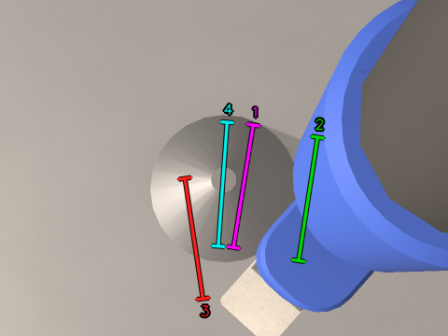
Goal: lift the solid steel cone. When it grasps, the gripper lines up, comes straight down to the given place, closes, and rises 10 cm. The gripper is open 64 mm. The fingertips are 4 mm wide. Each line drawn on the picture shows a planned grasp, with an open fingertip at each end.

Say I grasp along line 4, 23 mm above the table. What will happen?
It slips out of the fingers as they lift.
